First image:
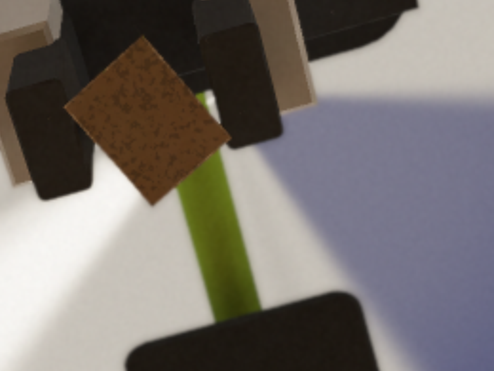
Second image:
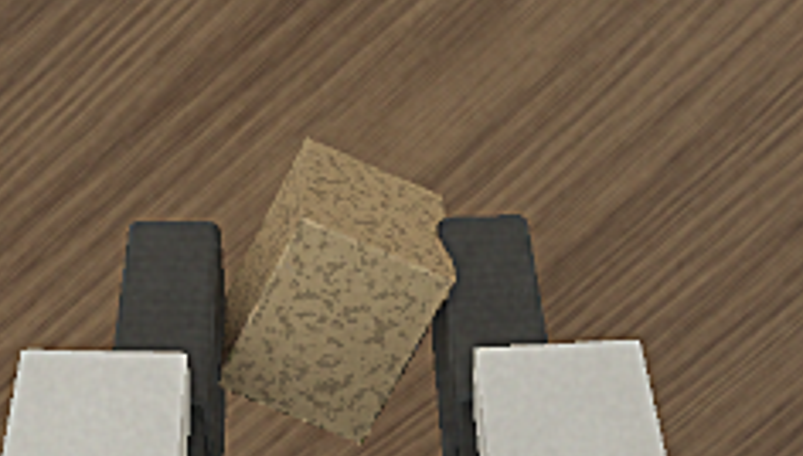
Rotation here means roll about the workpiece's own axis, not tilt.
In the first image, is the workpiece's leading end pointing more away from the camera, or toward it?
toward
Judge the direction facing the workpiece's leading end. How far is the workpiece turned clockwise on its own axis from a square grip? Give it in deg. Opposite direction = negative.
-26
